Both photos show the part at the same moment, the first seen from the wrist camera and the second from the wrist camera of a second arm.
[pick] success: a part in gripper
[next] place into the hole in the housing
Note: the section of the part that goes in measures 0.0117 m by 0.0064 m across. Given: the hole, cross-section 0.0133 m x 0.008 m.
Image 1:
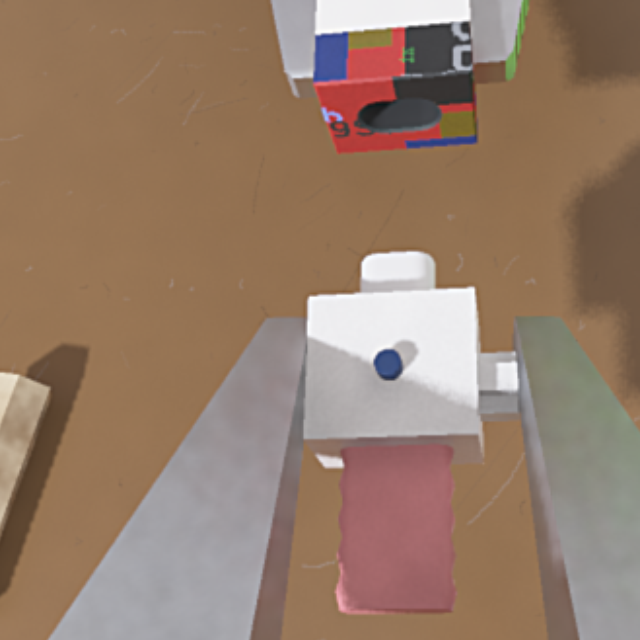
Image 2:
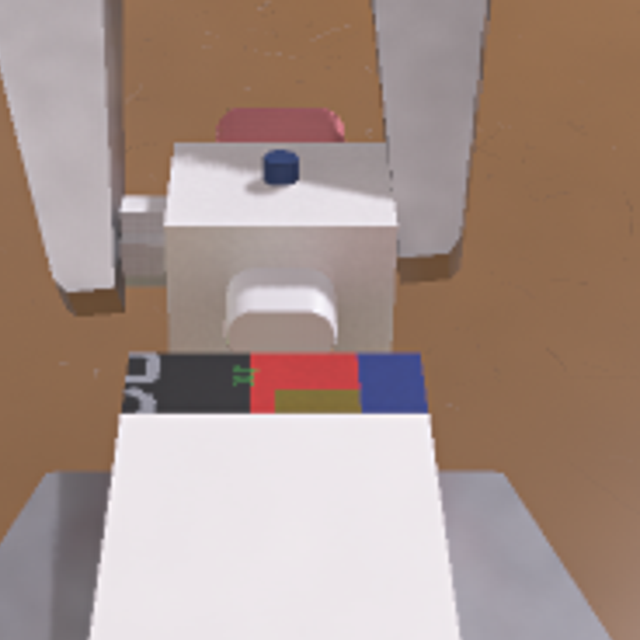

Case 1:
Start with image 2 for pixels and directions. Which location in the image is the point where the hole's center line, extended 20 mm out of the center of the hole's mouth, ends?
(274, 333)

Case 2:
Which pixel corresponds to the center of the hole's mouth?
(274, 445)

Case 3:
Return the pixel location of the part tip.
(280, 336)

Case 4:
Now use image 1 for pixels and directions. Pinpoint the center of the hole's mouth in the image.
(399, 116)

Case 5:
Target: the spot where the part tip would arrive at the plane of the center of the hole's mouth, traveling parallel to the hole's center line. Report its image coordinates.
(398, 128)

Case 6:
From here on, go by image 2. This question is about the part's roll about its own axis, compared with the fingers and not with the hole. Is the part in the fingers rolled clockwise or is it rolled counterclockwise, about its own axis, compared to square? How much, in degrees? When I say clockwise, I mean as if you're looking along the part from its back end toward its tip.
7 degrees counterclockwise

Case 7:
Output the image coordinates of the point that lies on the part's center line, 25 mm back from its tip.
(280, 228)

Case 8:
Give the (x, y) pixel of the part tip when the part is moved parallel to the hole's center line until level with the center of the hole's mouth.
(281, 477)

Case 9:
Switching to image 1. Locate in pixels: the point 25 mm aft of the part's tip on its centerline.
(397, 412)

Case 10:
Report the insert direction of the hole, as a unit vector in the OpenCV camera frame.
[0.00, -0.92, 0.39]

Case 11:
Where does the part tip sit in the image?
(398, 261)

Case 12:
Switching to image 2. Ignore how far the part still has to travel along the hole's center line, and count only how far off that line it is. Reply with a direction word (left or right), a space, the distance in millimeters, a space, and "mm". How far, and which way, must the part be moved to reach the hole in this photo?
left 0.6 mm

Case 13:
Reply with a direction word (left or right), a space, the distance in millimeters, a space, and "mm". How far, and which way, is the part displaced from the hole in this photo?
right 0.6 mm

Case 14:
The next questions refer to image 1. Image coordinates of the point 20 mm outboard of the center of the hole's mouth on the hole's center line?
(399, 221)

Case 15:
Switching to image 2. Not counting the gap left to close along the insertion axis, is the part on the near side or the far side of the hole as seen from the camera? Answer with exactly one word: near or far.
far

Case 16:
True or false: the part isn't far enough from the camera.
False
